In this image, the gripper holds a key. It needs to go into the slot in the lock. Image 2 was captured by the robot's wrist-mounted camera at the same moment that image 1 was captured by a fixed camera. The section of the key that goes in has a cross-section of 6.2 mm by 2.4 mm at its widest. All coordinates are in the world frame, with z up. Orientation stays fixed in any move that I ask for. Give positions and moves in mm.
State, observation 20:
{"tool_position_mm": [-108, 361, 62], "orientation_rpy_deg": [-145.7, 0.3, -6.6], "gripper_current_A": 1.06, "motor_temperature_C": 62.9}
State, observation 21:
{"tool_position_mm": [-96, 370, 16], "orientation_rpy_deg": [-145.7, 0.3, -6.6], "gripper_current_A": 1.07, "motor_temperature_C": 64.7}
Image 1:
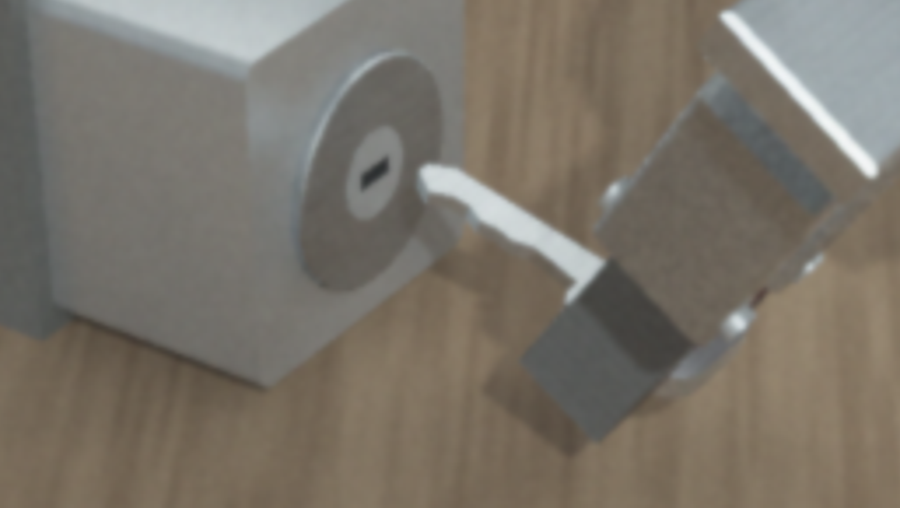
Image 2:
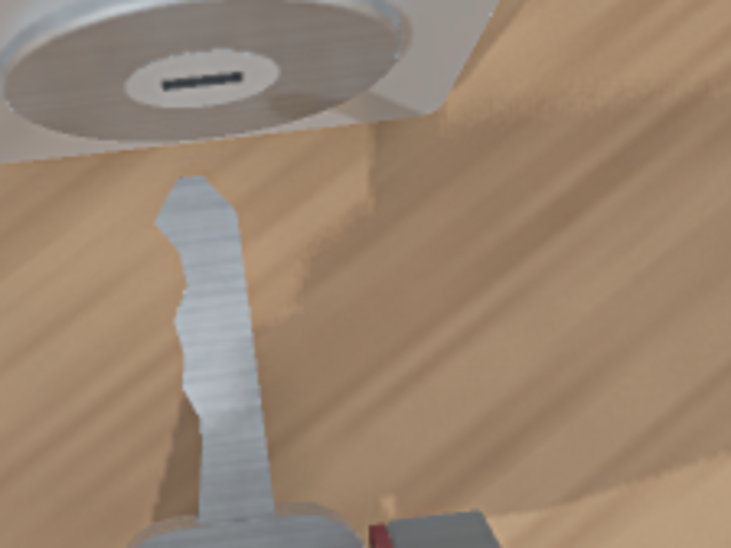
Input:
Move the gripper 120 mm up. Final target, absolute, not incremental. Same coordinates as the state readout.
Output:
[-96, 370, 136]

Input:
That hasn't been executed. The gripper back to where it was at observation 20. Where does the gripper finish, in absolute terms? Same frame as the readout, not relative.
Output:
[-108, 361, 62]
